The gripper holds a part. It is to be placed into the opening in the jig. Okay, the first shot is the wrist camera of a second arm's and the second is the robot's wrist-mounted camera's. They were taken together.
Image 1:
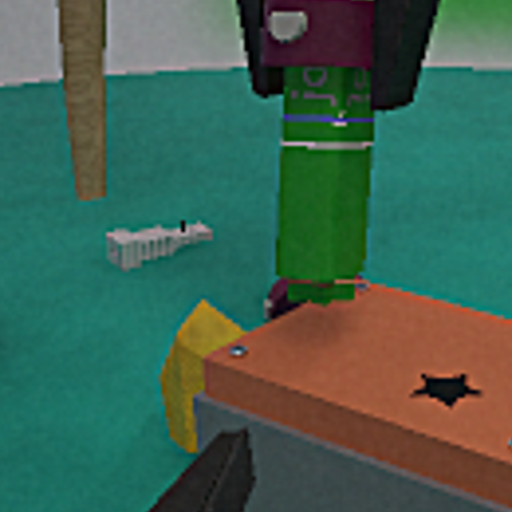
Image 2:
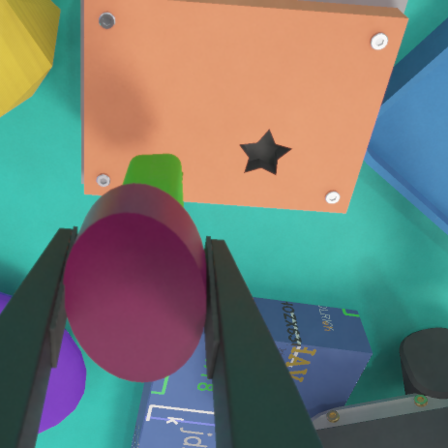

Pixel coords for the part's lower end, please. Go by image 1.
x=319, y=298
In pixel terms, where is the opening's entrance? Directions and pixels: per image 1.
x=446, y=388
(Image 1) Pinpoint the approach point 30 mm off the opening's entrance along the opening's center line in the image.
x=455, y=241
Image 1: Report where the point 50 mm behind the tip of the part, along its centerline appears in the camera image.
x=335, y=46
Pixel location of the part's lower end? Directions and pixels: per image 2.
x=158, y=180
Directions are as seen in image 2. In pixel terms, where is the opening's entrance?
x=264, y=154
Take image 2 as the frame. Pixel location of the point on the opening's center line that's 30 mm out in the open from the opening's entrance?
x=279, y=216
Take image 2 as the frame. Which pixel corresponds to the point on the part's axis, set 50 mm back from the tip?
x=139, y=279
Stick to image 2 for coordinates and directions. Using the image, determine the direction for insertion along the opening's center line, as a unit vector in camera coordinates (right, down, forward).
[0.04, -0.60, 0.80]
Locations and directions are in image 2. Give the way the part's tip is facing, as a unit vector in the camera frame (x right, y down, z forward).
[0.09, -0.47, 0.88]
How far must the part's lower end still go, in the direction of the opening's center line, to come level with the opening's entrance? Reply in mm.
13.0 mm
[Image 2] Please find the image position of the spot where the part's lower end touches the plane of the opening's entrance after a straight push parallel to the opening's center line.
x=159, y=156
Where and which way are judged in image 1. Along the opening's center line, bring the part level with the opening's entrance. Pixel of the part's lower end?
x=320, y=357
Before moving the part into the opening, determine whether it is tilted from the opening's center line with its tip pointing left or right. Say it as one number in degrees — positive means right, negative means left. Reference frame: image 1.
-2
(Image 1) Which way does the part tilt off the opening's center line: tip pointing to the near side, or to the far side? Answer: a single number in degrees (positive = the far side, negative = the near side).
-9
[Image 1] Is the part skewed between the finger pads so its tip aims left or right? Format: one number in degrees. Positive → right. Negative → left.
4
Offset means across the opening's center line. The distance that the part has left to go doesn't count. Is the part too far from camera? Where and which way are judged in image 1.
Yes
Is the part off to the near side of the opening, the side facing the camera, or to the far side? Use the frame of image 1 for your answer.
far
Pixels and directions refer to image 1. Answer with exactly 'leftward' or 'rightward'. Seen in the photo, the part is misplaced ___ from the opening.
leftward
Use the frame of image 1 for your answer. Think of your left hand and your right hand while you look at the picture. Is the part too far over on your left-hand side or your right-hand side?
It's too far over on the left-hand side.
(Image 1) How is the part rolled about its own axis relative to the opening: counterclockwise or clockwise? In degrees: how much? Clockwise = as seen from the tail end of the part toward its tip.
Counterclockwise, 9°
